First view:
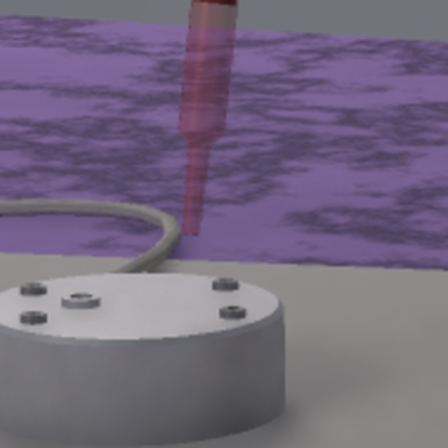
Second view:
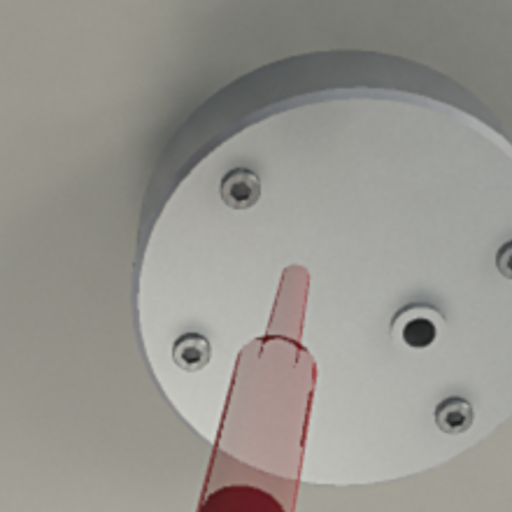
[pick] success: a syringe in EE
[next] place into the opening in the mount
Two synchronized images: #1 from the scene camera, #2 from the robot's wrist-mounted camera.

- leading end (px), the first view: (190, 234)
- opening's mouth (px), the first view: (80, 296)
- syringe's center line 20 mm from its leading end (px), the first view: (200, 137)
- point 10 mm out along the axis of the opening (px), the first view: (79, 249)
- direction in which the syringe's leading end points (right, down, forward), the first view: [-0.11, 0.99, 0.07]
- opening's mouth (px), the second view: (419, 333)
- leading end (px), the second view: (296, 276)
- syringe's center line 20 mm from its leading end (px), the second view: (277, 363)
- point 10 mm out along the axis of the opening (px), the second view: (430, 365)
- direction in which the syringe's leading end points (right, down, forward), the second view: [0.16, -0.50, 0.85]
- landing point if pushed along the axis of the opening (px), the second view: (289, 233)
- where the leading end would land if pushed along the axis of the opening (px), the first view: (191, 304)

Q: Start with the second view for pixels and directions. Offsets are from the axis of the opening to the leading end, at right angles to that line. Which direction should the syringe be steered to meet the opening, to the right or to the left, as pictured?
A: It should be steered to the right.

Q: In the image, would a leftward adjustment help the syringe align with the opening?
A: No

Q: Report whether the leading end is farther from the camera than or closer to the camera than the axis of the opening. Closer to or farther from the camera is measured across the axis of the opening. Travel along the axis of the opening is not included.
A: closer

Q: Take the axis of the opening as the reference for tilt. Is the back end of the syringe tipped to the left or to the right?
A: left

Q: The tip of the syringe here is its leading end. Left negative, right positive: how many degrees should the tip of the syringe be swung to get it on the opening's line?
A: -10.7°

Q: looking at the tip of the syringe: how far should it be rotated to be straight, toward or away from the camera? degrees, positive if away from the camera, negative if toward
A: +3.7°

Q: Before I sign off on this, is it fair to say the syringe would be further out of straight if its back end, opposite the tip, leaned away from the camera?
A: Yes

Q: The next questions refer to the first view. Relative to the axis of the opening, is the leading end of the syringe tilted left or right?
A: left
